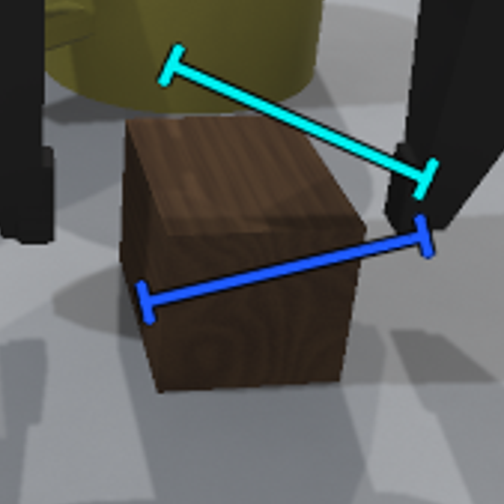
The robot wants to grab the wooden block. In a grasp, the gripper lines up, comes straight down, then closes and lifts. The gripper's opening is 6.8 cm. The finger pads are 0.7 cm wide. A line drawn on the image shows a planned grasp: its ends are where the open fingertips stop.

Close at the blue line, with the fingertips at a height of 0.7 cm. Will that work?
No
